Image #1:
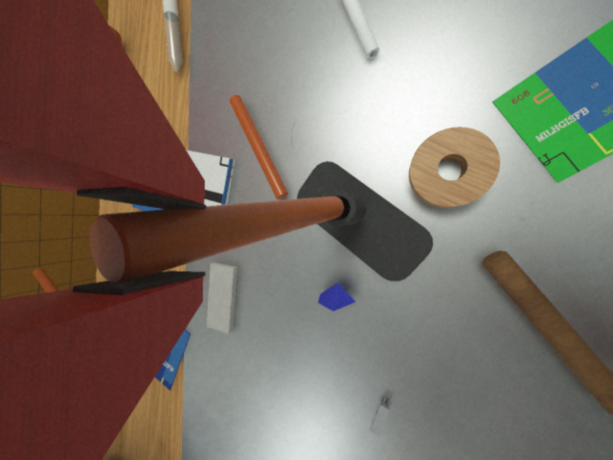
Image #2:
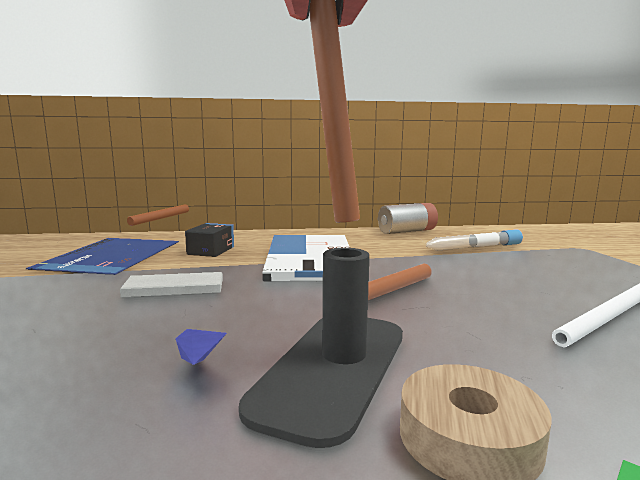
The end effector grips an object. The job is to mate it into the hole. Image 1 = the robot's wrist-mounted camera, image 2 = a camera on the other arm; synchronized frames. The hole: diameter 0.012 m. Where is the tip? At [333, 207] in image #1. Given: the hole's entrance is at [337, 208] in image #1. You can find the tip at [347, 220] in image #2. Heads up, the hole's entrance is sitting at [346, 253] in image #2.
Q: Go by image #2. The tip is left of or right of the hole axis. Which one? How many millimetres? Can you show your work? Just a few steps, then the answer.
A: Tip at [347, 220], hole at [346, 253]
Gap along the axis ≈ 12.7 mm
Pushed straight in, it lands at [346, 253]
Its miss has a component of 0.6 px right
Scale that way ≈ 2.63 px/mm
Offset = 0.6 / 2.63 = 0.2 mm
=> 0.2 mm right

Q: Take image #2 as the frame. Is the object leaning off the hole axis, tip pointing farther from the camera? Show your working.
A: If it were straight, the object would be seen about 79° from end-on
It's seen about 84° from end-on
Its back end leans 84 - 79 = 5° farther from the camera, so its tip points closer to the camera
=> no

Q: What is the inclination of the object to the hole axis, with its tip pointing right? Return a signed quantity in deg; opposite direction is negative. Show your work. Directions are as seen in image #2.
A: Tip at [347, 220]
50 mm back along its center line: [331, 82]
If it were straight, that would be at [350, 79]
The difference has a component of 19.8 px left
At about 2.84 px/mm, that's 19.8 / 2.84 = 7.0 mm
Its back end leans asin(7.0 / 50) = 8° that way, so its tip points right
=> +8

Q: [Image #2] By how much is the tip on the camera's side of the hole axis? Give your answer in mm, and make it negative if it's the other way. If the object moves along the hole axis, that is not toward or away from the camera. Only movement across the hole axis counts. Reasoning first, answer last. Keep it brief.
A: Image #2: tip at [347, 220], hole at [346, 253]
Image #1: tip at [333, 207], hole at [337, 208]
Let g be the gap along the axis, d the offset away from image #2's camera, and s the offset to the right in image #2
s ≈ 0.2 mm
In image #2 it looks 12.0 mm out along the axis: 0.97 g + 0.26 d = 12.0
In image #1 it looks 1.9 mm out along the axis: 0.22 g + 0.96 d - 0.16 s = 1.9
Solving: g = 12.6 mm, d = -0.9 mm
=> +0.9
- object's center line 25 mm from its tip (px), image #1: [307, 212]
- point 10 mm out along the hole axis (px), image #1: [333, 207]
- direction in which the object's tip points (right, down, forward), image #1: [0.46, -0.15, 0.88]
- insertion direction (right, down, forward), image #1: [0.34, -0.05, 0.94]
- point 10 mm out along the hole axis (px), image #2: [346, 227]
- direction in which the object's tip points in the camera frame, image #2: [0.13, 0.98, 0.14]
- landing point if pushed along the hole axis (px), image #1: [339, 208]

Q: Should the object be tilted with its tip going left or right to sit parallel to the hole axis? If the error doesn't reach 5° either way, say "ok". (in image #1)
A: left

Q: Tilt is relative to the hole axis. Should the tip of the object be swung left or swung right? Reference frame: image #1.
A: It should be swung left.
